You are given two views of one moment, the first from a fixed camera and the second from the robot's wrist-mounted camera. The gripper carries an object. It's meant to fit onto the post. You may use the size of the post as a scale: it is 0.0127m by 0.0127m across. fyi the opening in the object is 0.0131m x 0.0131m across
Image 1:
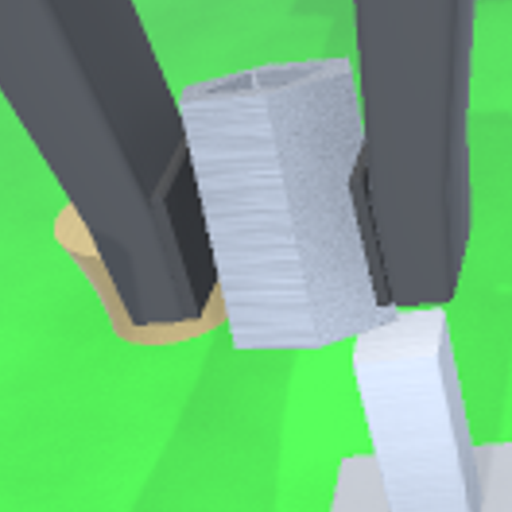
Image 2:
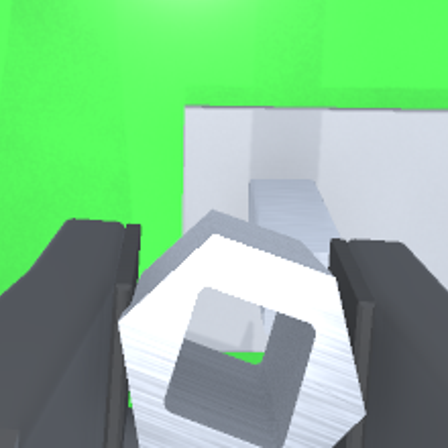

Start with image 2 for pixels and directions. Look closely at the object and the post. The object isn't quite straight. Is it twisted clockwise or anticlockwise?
clockwise

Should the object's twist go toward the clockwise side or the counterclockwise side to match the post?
counterclockwise

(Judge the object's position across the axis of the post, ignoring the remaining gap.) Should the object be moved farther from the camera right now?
Yes

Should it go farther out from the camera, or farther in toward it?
Farther out from the camera, 2 mm.

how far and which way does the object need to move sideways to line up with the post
11 mm right

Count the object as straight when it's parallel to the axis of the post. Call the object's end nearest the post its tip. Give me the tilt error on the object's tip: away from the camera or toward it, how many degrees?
Away from the camera, 15°

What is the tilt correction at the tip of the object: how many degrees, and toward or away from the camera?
15° toward the camera
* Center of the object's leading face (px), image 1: (316, 321)
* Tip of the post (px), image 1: (398, 335)
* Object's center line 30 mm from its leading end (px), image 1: (273, 117)
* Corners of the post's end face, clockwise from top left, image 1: (361, 316), (444, 308), (437, 355), (351, 364)
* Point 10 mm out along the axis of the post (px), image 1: (385, 277)
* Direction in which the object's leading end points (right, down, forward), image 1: [0.16, 0.90, 0.41]
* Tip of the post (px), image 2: (307, 294)
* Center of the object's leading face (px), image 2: (230, 304)
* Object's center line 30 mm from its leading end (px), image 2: (238, 355)
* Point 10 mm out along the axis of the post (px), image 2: (317, 326)
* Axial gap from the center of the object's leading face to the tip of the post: 4 mm
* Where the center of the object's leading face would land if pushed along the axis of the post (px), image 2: (229, 293)
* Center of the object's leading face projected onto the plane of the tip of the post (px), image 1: (322, 343)
